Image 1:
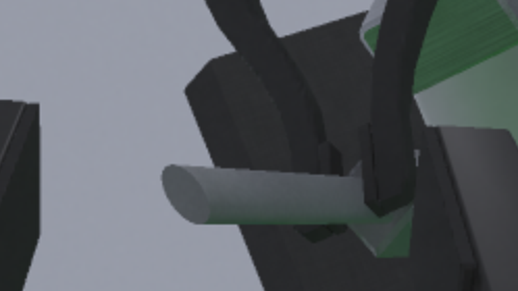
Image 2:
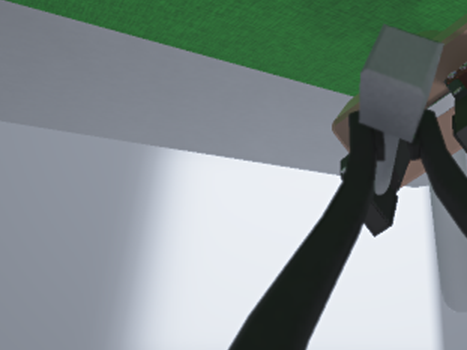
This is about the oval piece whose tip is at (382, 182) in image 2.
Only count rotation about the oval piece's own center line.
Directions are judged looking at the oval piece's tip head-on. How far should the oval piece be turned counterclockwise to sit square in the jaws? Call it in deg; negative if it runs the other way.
-25
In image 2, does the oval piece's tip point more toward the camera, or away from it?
away
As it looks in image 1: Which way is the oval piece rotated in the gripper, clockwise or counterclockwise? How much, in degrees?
25 degrees counterclockwise
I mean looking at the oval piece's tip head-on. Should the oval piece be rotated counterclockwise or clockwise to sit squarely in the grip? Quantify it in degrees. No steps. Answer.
25 degrees clockwise
